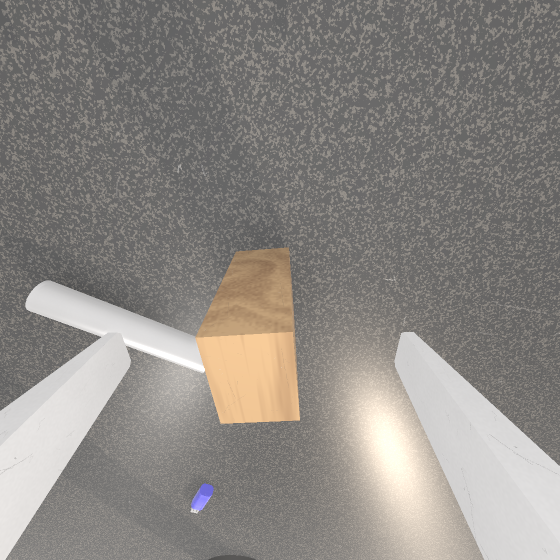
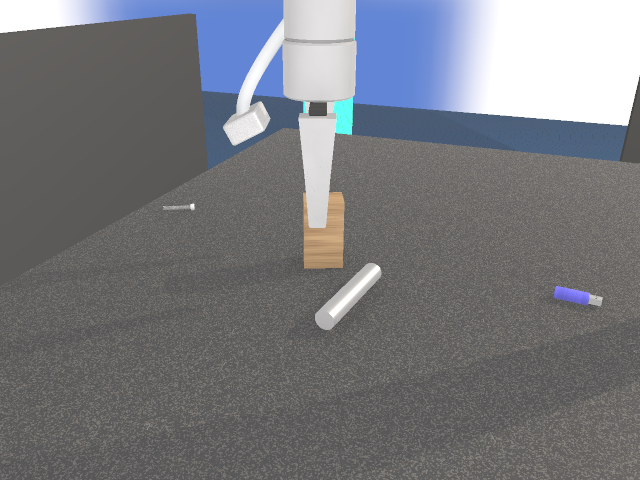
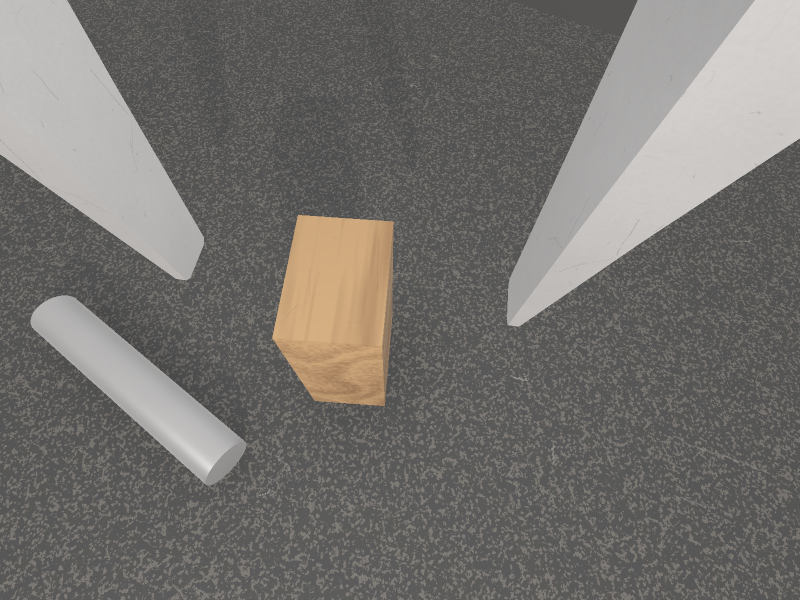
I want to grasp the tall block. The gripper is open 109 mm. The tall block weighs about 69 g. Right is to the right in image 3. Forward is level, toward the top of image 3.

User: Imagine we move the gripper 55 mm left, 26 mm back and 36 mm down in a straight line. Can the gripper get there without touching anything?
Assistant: No.
